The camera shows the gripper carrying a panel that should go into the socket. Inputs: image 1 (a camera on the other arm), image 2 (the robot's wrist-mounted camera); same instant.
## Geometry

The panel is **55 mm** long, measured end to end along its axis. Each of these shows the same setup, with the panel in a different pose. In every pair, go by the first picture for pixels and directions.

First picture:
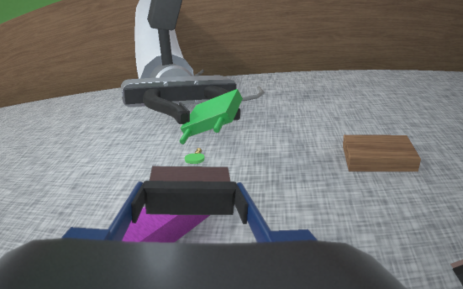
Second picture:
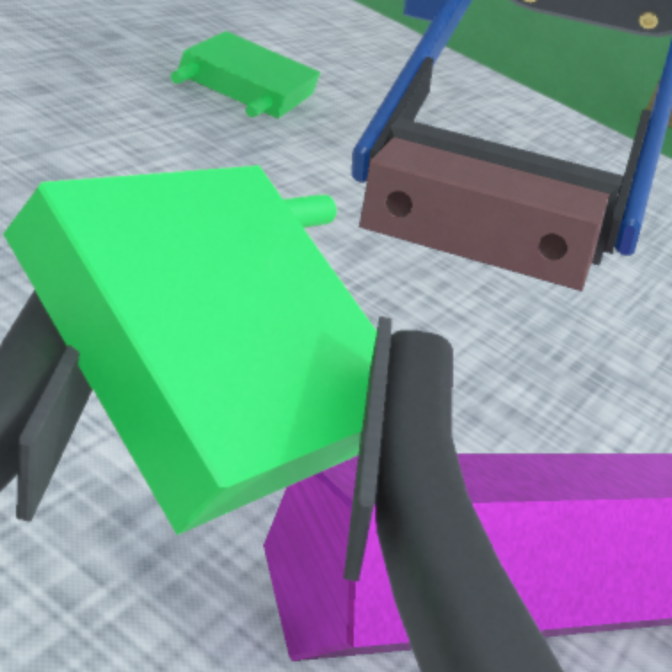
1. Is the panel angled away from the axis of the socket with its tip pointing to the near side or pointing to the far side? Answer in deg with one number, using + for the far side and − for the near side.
+8

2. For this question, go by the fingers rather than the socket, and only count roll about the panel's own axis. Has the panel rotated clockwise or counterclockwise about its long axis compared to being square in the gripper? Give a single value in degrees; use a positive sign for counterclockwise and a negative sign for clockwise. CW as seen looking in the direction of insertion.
-36

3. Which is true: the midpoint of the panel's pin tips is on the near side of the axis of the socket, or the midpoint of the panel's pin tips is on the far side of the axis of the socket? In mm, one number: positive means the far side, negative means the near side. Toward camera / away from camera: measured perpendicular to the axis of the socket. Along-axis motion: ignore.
-5

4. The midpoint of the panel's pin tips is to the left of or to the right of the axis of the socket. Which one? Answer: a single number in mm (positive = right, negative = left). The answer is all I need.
+6

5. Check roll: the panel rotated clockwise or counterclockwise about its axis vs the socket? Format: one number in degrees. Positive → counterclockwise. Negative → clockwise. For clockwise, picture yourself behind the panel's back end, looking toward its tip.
-31

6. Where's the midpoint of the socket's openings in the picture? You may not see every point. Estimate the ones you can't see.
(189, 176)

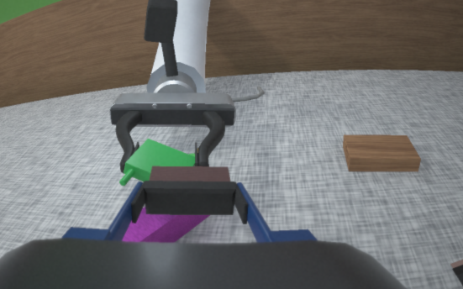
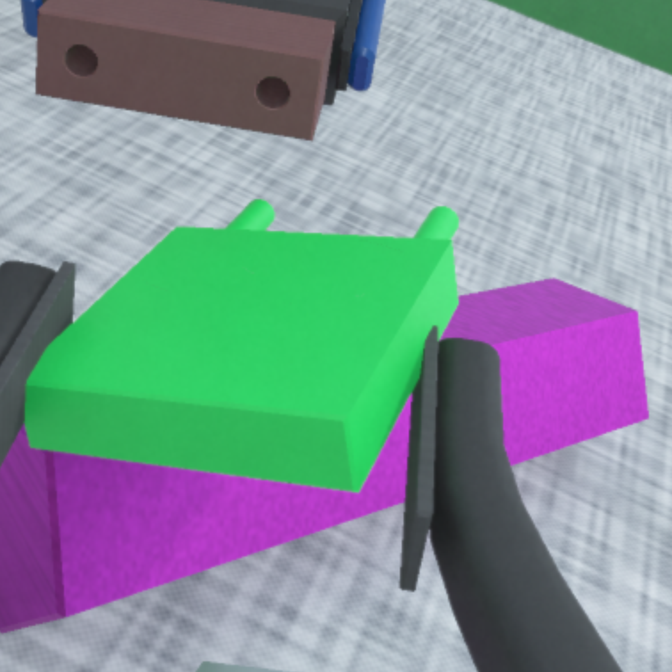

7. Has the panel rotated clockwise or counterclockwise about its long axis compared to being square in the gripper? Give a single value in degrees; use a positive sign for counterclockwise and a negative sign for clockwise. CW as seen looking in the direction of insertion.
+16

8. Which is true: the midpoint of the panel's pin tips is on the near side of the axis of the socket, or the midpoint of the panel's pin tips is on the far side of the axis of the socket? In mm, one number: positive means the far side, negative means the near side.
+19

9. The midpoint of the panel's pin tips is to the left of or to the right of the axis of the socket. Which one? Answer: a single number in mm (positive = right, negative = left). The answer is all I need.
-26

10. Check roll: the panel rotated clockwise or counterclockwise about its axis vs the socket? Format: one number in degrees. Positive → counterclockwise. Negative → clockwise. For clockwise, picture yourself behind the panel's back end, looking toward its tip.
+16

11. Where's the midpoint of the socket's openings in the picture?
(189, 176)

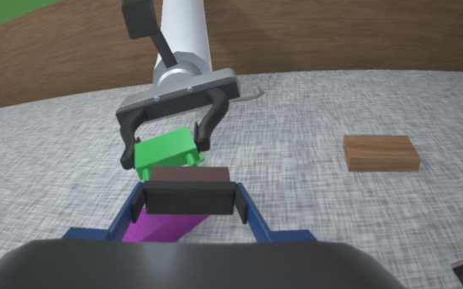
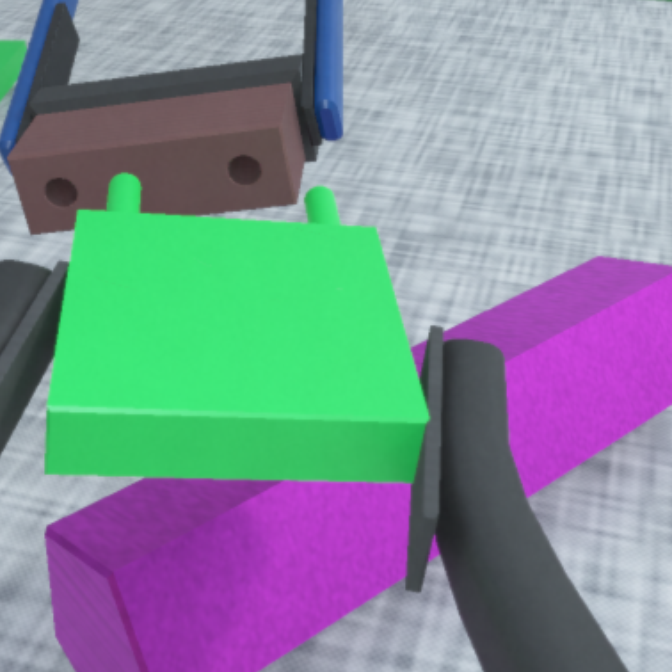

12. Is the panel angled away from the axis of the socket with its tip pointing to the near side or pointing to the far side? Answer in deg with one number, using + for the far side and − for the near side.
-4

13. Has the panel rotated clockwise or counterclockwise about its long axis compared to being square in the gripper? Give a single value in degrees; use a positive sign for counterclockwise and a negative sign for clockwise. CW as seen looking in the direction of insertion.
0

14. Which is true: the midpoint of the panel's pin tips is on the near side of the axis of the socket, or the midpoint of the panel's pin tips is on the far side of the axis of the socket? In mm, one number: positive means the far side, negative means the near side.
+2

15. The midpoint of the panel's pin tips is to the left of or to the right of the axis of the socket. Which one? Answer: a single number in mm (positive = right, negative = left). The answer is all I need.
-11

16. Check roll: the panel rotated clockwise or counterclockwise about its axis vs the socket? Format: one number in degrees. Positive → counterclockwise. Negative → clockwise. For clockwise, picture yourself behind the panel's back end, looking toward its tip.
-17

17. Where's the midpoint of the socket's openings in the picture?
(189, 176)

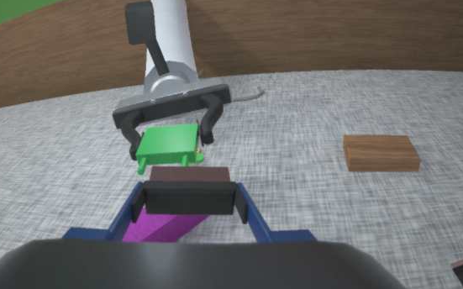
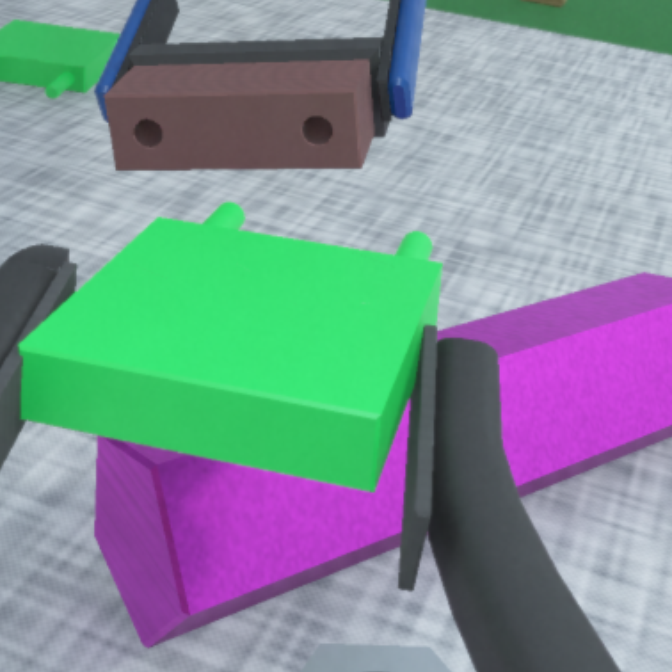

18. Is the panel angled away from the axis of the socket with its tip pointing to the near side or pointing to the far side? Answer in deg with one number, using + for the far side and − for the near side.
+5

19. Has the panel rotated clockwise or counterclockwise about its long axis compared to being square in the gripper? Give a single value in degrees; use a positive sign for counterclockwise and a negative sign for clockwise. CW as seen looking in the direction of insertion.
+5

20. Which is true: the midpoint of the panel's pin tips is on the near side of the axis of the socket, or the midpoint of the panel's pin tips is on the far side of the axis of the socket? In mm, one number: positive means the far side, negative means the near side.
+10

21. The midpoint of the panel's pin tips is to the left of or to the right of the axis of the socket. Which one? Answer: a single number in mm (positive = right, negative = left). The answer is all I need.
-17

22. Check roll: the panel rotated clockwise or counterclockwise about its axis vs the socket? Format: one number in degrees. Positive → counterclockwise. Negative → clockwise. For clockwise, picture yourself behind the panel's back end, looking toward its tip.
-8

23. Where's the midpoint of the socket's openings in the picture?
(189, 176)

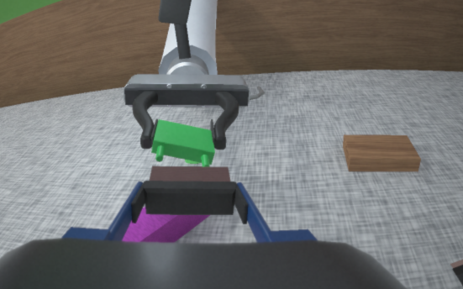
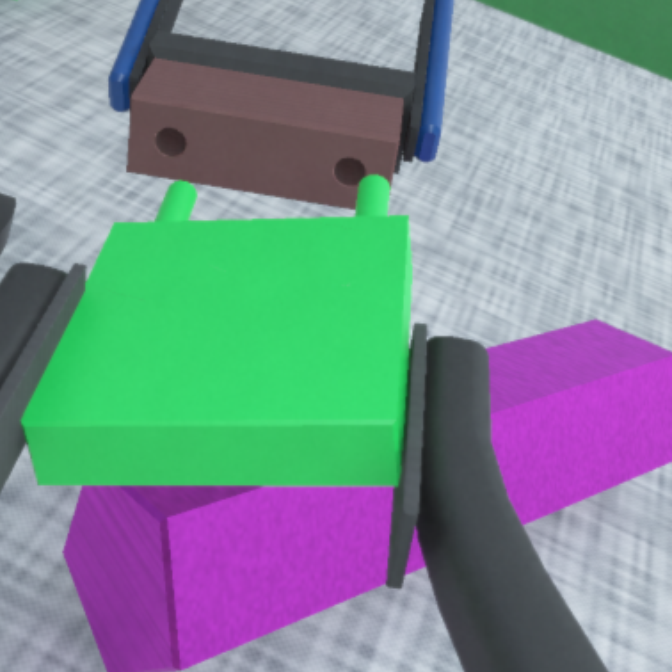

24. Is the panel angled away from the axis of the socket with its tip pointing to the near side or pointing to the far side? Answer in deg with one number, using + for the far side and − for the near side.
-2

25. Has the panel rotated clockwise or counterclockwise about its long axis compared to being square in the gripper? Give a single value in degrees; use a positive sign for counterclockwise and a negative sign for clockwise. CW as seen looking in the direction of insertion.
+12

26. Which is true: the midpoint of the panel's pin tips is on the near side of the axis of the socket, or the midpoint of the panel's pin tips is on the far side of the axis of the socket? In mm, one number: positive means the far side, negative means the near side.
-1

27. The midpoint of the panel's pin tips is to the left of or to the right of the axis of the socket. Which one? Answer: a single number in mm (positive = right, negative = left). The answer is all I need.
-4

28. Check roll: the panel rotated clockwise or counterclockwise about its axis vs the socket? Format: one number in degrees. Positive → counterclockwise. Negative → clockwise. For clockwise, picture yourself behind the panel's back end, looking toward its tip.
+12

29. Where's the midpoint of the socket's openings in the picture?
(189, 176)
